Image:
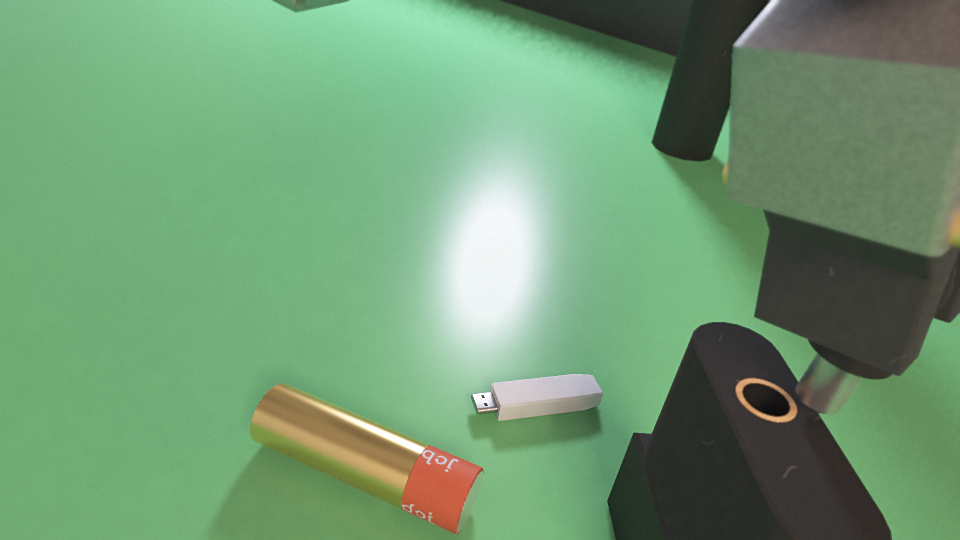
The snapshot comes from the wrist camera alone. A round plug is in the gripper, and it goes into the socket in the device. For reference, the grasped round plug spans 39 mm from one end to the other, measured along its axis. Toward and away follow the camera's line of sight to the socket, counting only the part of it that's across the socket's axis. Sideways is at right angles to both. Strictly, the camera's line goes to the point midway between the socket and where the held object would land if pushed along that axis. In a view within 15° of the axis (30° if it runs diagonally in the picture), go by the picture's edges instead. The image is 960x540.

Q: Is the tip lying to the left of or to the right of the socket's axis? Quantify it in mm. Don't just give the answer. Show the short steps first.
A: Tip at (815, 402), socket at (765, 399)
Gap along the axis ≈ 2.1 mm
Pushed straight in, it lands at (810, 409)
Its miss has a component of 44.0 px to the right
Scale that way ≈ 5.75 px/mm
Offset = 44.0 / 5.75 = 7.7 mm
=> 7.7 mm right
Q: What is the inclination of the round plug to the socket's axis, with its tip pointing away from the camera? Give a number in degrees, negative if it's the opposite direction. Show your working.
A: If it were straight, the round plug would be seen about 55° from end-on
It's seen about 55° from end-on
Its top leans 55 - 55 = 0°
=> 0
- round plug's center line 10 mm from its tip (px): (839, 365)
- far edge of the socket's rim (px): (773, 387)
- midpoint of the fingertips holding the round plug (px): (860, 311)
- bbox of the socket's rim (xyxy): [742, 382, 790, 417]
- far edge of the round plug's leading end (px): (819, 394)
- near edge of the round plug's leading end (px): (811, 410)
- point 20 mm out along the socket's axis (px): (808, 320)
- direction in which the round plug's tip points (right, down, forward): [-0.14, 0.81, 0.57]
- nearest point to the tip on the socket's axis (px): (769, 392)
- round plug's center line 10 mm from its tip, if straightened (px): (838, 364)
